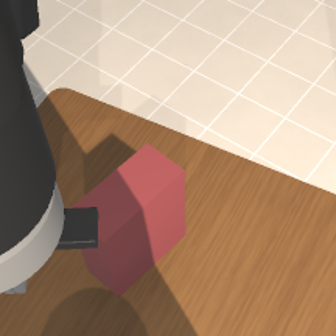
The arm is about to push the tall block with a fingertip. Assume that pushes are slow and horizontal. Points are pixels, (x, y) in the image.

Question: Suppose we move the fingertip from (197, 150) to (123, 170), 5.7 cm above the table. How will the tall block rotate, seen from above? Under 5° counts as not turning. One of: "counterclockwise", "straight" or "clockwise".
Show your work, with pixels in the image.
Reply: In the image, it goes mostly left.
The center of mass is at (132, 224). Projected to the push's height, it's at (129, 206).
The push's line passes above the center of mass.
Pushing left, above the center of mass, turns it counterclockwise.
Answer: counterclockwise
